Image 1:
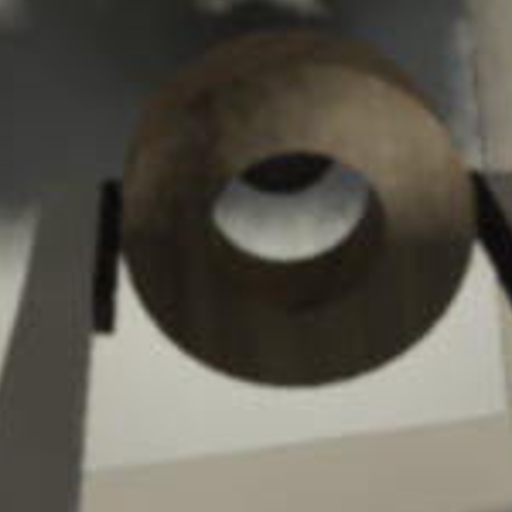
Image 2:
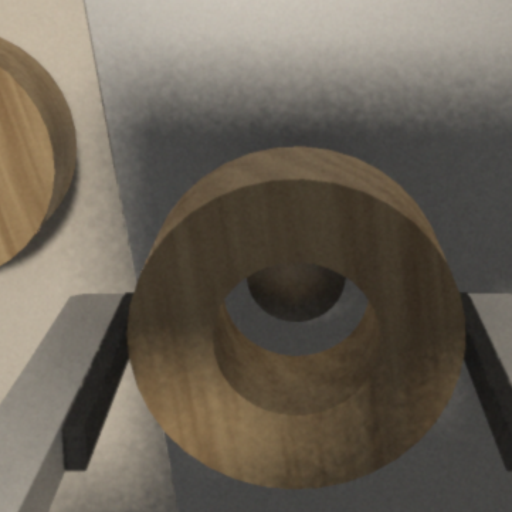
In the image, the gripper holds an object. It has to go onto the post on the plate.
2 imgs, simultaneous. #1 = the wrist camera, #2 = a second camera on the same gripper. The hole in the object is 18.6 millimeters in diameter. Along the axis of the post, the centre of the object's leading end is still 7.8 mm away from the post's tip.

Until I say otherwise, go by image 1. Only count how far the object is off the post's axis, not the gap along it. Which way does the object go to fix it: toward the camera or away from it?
Toward the camera, 1.9 mm.

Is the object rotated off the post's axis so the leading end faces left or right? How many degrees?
0°

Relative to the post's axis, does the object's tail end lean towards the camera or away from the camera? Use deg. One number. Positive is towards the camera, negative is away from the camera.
0

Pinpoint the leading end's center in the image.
[287, 184]

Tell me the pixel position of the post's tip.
[281, 142]

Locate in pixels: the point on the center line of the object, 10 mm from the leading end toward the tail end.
[296, 222]

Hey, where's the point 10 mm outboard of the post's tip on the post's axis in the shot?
[289, 176]

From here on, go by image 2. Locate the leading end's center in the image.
[296, 288]

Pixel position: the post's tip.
[296, 276]

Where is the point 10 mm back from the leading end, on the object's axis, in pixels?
[296, 329]

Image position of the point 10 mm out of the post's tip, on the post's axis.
[296, 311]

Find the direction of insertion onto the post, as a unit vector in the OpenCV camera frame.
[0.00, -0.19, 0.98]

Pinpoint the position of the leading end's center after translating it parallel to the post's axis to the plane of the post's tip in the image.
[296, 262]

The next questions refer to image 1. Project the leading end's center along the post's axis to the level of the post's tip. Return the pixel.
[281, 158]
